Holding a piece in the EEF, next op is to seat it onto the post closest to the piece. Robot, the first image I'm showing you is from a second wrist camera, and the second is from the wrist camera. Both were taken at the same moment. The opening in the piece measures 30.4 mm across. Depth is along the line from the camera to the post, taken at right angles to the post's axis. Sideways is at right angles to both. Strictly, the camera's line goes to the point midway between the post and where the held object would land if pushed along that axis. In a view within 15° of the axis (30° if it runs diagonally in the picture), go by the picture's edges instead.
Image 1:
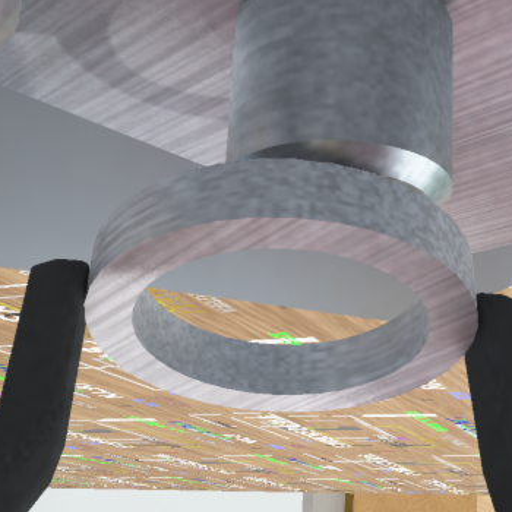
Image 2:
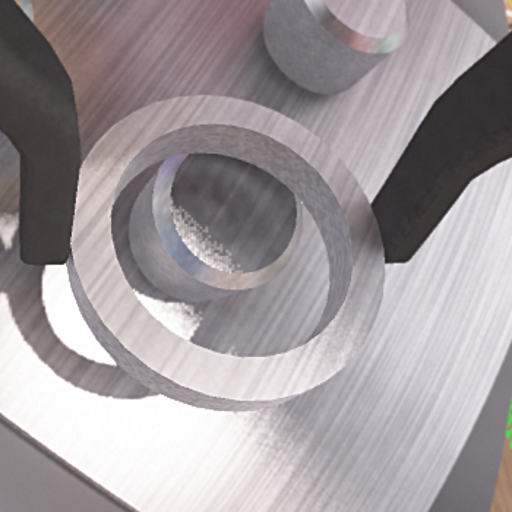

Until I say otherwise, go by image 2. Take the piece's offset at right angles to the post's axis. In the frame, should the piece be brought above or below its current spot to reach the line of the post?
Above

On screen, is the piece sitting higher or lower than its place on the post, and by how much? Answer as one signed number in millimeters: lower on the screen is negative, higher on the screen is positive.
-5 mm

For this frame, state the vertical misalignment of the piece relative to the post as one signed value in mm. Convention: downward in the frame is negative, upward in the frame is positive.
-5 mm

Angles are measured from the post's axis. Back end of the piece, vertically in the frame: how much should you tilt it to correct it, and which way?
13°, down

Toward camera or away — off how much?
8 mm toward the camera.
